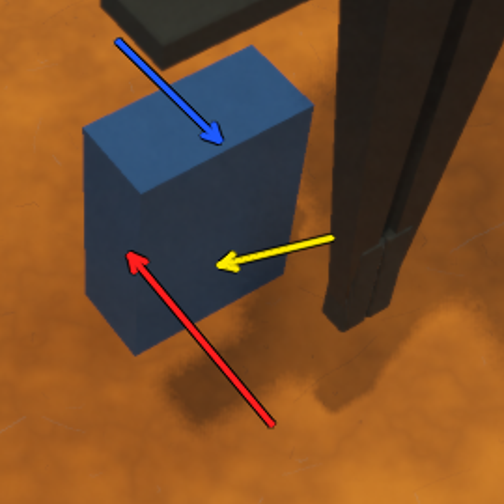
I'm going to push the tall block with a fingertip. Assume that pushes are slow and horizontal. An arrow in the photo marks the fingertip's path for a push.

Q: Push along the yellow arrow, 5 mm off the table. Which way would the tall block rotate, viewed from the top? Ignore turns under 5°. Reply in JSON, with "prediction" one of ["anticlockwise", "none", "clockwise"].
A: {"prediction": "none"}
